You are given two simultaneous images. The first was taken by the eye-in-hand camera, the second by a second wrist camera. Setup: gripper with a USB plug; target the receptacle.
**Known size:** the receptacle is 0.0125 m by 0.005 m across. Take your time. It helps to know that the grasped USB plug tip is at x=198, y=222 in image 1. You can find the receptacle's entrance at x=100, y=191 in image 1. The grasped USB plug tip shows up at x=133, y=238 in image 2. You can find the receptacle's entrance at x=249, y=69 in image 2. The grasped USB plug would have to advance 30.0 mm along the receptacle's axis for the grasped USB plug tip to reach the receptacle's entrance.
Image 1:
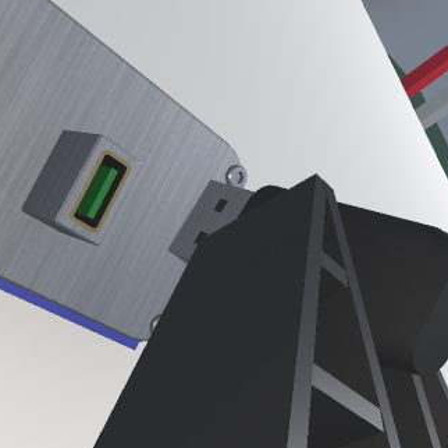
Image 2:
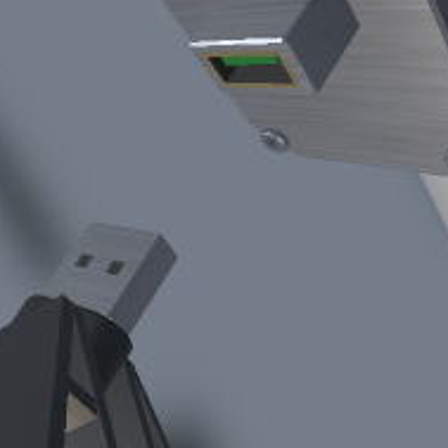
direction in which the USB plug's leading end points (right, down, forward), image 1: [-0.62, -0.28, 0.74]
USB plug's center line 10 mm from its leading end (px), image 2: x=90, y=305
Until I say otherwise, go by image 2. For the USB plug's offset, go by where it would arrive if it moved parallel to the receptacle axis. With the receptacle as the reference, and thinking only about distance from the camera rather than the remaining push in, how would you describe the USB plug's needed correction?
Further from the camera
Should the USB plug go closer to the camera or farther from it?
Farther
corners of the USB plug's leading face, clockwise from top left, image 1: x=210, y=178, x=229, y=195, x=187, y=264, x=166, y=249
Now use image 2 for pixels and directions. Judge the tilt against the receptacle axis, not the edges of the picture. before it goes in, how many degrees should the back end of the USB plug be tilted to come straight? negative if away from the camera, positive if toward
-3°
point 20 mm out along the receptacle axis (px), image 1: x=161, y=206
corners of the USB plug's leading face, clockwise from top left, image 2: x=90, y=220, x=161, y=233, x=180, y=257, x=108, y=242
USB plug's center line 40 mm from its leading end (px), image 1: x=412, y=299
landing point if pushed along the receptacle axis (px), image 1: x=100, y=196
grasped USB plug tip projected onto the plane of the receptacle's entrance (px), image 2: x=252, y=67
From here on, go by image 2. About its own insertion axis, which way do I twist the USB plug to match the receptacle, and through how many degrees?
Counterclockwise, through 4 degrees.
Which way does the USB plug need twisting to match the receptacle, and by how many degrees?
Counterclockwise, 4°
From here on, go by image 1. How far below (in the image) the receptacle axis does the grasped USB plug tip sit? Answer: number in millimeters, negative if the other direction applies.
+1
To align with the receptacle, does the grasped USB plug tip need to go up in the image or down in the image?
up
